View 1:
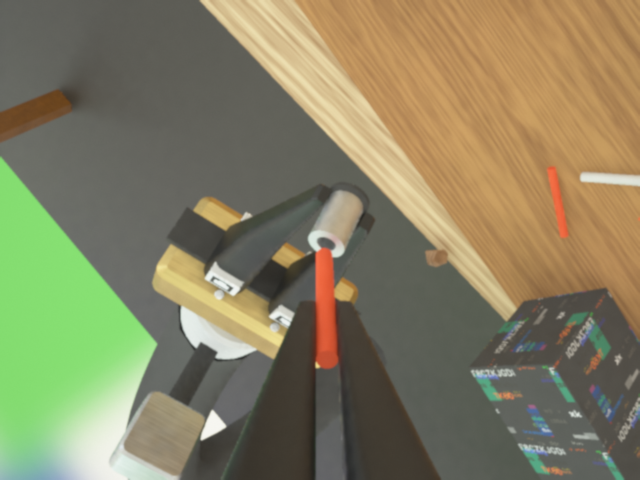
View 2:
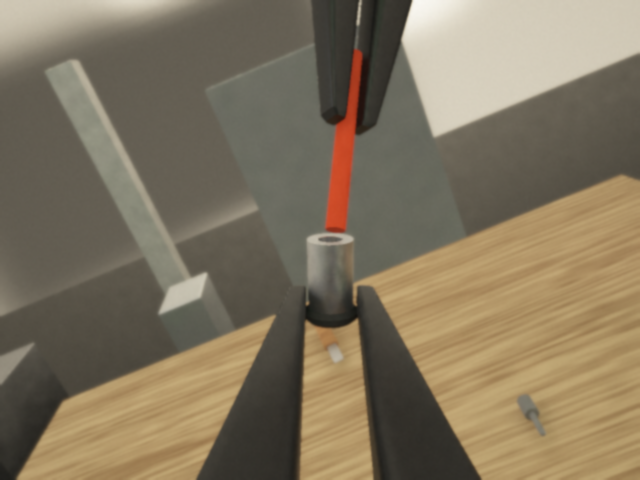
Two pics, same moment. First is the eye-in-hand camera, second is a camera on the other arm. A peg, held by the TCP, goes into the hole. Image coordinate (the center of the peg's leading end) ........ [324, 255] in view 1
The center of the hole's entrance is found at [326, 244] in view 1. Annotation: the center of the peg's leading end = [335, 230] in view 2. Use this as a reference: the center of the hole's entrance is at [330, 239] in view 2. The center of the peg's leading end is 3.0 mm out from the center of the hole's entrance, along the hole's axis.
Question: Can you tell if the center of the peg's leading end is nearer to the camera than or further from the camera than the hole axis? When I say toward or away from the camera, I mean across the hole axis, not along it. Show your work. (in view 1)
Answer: View 1: tip at [324, 255], hole at [326, 244]
View 2: tip at [335, 230], hole at [330, 239]
Let g be the gap along the axis, d the offset away from view 1's camera, and s the offset to the right in view 1
s ≈ 1.1 mm
In view 1 it looks 3.7 mm out along the axis: 0.81 g + 0.59 d = 3.7
In view 2 it looks 2.4 mm out along the axis: 0.97 g - 0.25 d + 0.05 s = 2.4
Solving: g = 3.0 mm, d = 2.2 mm
So: further

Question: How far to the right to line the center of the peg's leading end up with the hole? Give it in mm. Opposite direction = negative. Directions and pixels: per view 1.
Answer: -1.1

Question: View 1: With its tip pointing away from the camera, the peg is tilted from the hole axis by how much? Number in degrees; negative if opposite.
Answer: 30
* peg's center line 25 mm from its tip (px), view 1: [325, 294]
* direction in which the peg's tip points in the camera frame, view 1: [-0.01, -0.44, 0.90]
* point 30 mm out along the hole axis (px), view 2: [328, 129]
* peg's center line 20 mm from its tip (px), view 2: [342, 163]
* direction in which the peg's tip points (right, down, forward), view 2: [-0.10, 0.95, -0.29]
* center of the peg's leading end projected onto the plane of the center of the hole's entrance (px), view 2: [335, 240]
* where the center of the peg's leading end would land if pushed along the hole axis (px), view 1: [327, 248]
